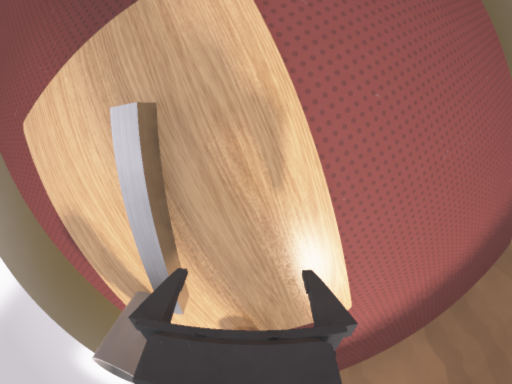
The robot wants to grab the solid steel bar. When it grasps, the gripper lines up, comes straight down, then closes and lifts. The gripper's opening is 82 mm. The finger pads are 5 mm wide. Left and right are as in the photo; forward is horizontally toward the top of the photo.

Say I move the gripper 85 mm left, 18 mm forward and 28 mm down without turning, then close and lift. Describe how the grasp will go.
It's held firmly, and lifts cleanly.

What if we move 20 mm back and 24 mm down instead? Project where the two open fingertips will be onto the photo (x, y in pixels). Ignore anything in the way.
(199, 268) and (294, 269)
